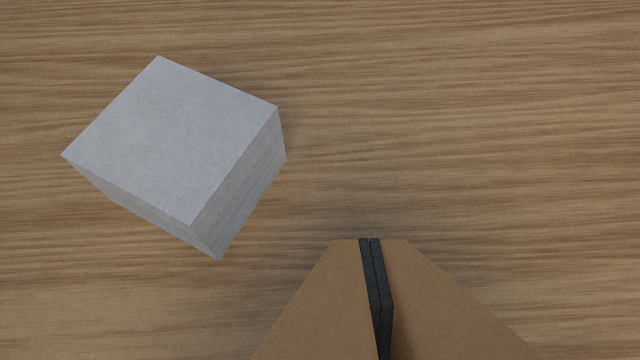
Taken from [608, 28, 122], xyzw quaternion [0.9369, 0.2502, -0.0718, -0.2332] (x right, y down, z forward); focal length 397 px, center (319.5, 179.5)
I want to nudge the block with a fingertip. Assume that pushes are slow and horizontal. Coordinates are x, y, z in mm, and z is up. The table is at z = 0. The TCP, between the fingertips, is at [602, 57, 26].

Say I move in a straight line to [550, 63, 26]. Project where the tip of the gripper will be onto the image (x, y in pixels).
[213, 157]

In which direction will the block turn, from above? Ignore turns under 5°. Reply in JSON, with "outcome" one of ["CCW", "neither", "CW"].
{"outcome": "neither"}
